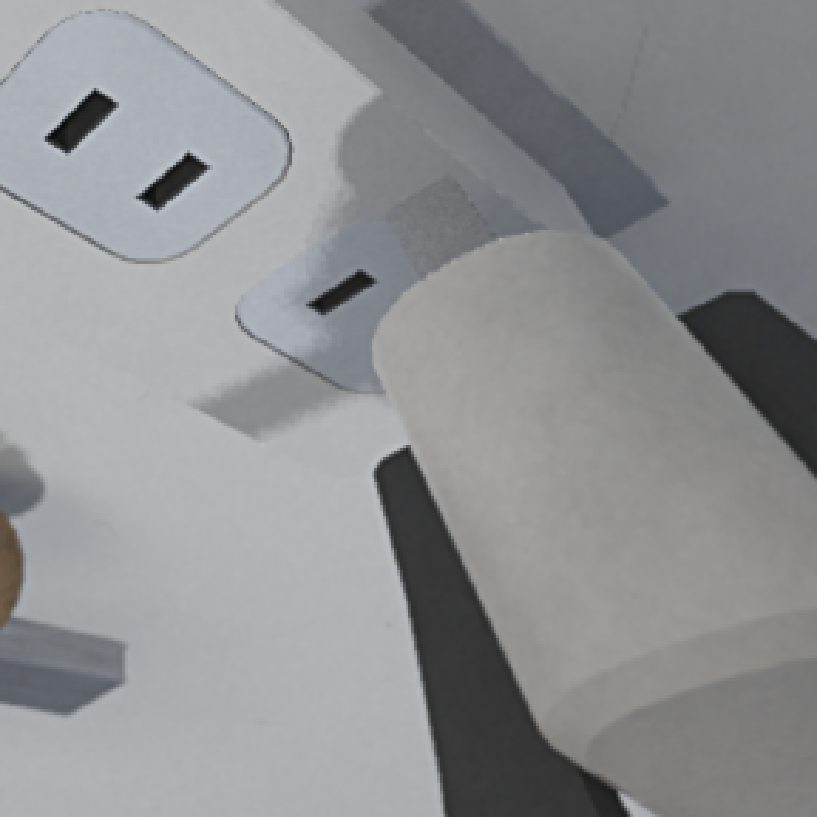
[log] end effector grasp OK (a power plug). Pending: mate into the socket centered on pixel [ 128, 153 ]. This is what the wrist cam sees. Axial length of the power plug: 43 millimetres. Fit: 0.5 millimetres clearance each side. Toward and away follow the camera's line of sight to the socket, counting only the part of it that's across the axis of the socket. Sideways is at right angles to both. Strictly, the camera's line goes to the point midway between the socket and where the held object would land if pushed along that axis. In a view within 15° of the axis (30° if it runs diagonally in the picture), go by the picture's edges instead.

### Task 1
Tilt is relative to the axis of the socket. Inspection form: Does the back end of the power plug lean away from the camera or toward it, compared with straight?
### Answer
The back end leans 3.1° toward the camera.

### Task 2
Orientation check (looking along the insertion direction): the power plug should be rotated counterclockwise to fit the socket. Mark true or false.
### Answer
True

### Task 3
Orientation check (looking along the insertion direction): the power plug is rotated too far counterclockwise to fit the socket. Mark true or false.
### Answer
False

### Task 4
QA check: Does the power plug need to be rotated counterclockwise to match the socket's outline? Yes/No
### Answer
Yes

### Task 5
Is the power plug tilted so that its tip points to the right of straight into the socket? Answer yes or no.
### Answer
no

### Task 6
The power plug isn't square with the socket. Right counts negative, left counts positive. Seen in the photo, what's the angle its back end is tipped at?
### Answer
-4.9°

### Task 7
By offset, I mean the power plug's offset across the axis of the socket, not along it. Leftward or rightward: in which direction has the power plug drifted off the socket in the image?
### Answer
Rightward
